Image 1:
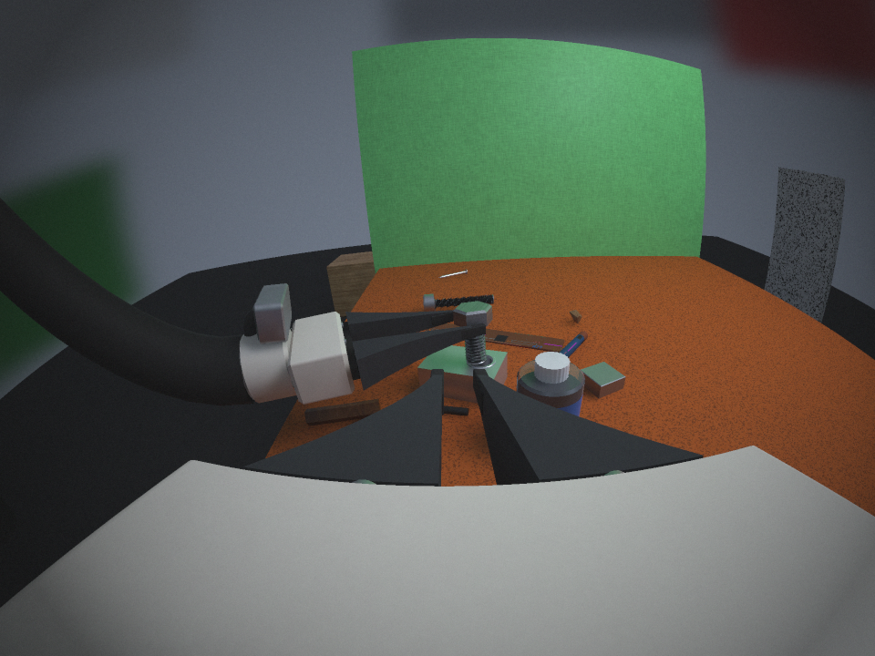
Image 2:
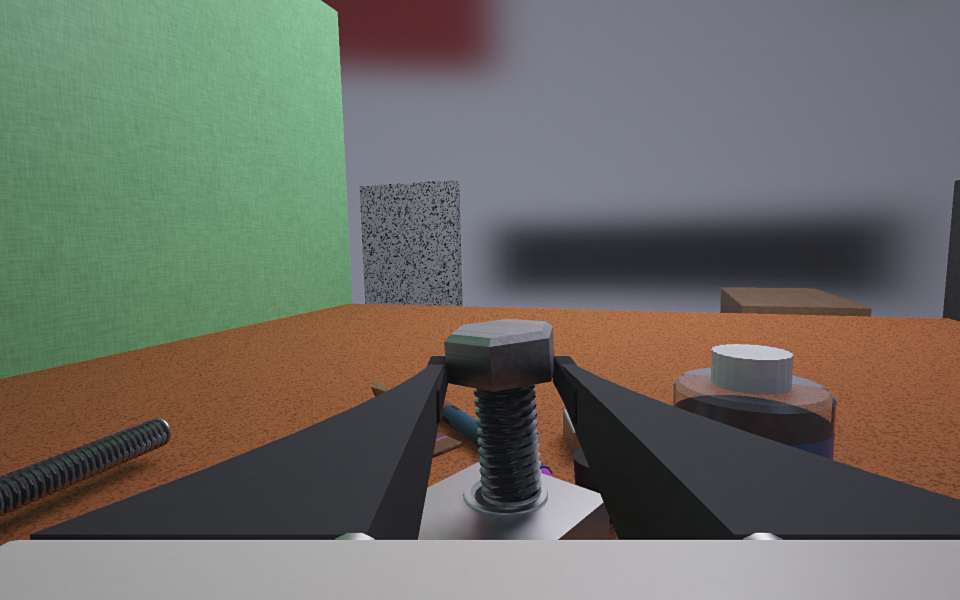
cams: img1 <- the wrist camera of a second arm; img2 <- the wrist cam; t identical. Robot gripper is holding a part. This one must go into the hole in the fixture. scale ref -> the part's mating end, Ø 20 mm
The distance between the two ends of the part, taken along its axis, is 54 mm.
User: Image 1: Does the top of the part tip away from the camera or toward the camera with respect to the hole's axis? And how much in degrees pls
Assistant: away, 3 degrees
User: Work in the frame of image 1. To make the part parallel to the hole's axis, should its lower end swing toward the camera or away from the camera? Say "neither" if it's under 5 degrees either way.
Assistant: neither
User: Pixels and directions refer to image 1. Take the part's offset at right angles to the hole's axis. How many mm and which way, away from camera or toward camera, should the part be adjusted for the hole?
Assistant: 4.0 mm away from the camera.
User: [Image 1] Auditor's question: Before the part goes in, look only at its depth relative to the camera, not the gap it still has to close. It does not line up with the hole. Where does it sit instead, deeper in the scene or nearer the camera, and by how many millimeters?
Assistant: Nearer the camera, 4.0 mm
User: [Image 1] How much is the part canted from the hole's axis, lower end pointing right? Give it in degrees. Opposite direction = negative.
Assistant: 1
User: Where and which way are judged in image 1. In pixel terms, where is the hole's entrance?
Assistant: [481, 360]
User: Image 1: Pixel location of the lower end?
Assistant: [476, 360]
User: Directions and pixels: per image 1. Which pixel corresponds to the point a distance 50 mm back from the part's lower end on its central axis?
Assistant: [472, 310]
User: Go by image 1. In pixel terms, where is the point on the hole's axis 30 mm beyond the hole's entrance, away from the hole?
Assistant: [480, 332]
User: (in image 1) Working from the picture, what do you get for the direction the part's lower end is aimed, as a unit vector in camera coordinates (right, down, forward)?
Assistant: [0.10, 0.92, 0.38]
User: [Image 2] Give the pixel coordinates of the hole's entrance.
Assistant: [505, 490]
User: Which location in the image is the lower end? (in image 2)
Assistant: [511, 492]
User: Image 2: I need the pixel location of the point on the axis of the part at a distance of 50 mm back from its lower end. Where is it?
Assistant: [500, 340]
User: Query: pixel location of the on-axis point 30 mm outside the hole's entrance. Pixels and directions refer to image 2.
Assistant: [504, 404]
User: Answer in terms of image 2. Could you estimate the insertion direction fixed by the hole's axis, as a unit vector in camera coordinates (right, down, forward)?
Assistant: [0.02, 0.99, 0.12]
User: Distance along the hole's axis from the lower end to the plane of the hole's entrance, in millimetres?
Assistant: 2.5 mm
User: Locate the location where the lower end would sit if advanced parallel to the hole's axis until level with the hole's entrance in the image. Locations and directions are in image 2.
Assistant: [512, 499]
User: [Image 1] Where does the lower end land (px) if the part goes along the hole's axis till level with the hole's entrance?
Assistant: [476, 362]
